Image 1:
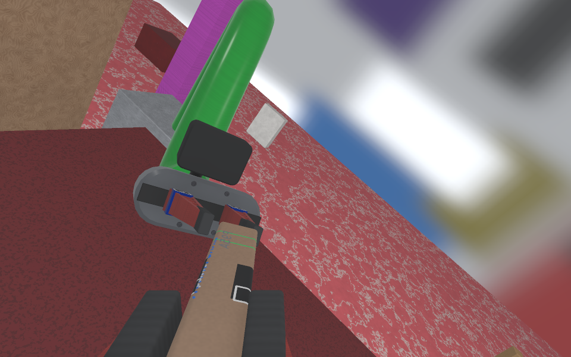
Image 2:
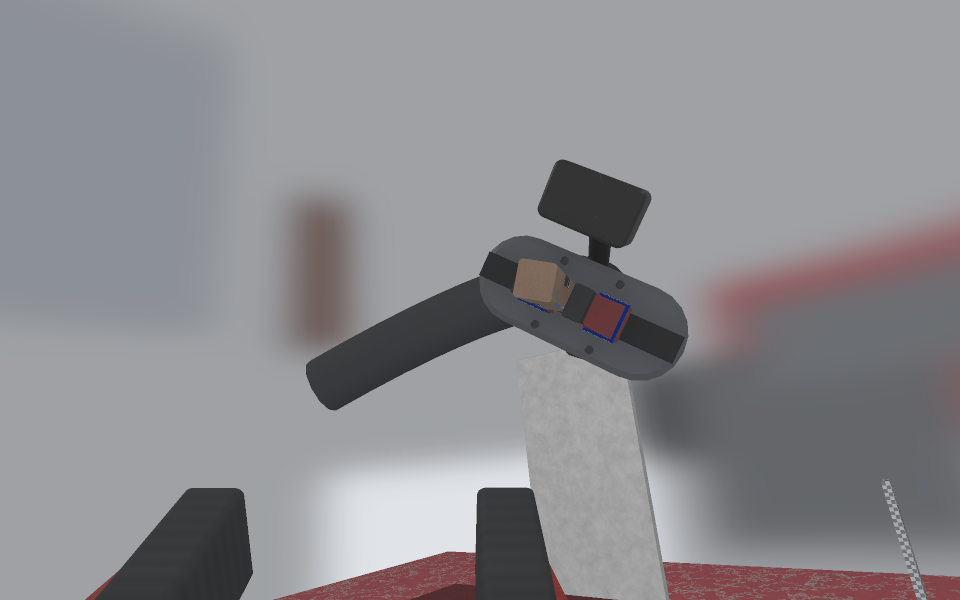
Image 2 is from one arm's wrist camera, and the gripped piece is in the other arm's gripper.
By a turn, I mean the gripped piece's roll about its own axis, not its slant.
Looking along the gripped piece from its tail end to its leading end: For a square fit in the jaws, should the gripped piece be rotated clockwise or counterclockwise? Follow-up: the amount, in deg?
15° counterclockwise
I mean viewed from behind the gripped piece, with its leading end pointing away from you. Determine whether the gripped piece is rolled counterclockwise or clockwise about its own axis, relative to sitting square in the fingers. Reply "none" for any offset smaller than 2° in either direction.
clockwise
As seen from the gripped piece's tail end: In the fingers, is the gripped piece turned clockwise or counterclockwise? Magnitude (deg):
15° clockwise
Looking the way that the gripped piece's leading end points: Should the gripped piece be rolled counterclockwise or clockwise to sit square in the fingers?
counterclockwise
